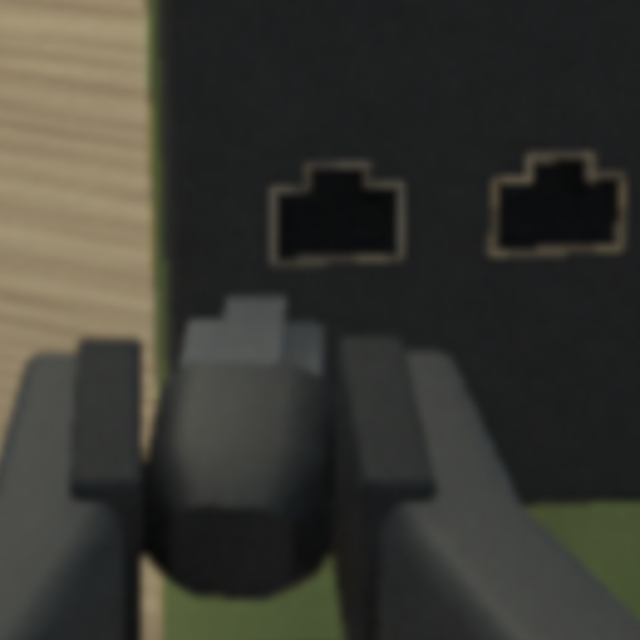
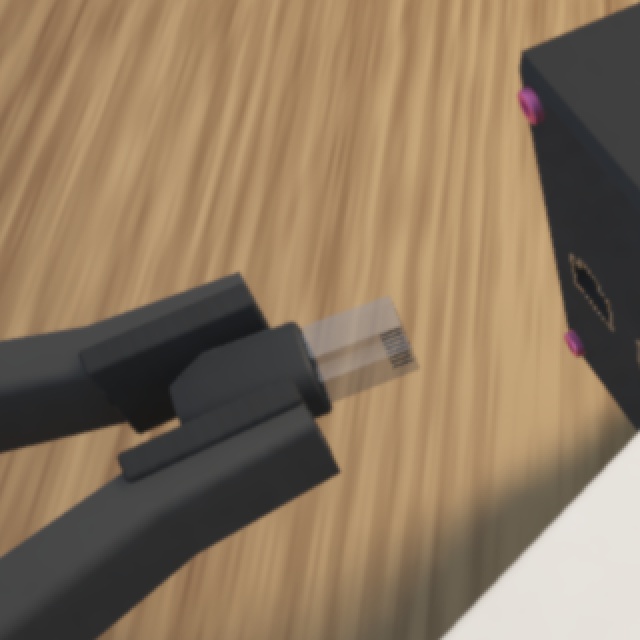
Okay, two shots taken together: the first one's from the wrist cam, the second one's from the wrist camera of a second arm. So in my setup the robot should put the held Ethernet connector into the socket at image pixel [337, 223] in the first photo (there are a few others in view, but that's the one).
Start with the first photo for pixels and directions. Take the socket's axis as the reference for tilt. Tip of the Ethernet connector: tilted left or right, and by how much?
Right by 7.6°
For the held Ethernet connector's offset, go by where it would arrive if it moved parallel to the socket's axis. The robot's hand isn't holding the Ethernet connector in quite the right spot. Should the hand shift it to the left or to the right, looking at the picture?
It should shift it to the right.
